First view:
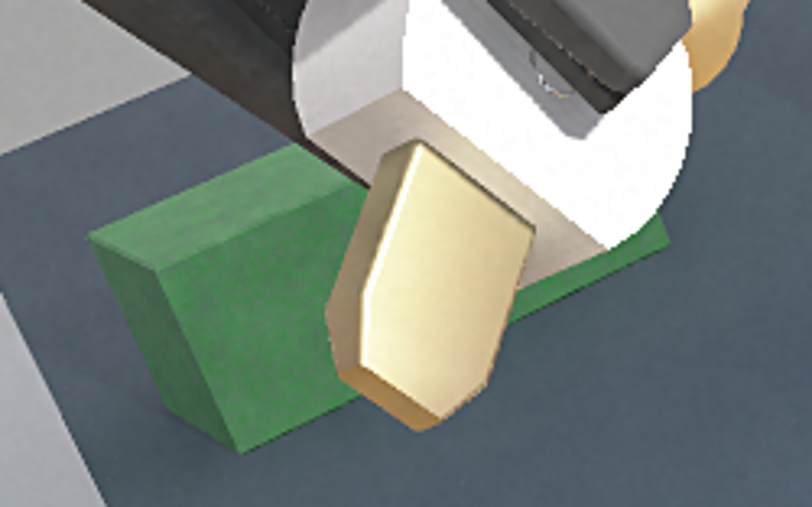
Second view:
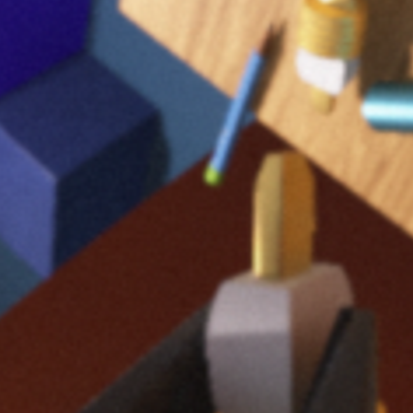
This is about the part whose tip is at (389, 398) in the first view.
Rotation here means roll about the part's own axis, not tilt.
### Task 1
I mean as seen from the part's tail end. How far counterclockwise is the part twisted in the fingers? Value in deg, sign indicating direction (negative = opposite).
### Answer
+10

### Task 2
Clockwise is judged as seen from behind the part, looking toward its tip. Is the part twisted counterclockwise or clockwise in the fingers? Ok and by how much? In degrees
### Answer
Counterclockwise, 10°
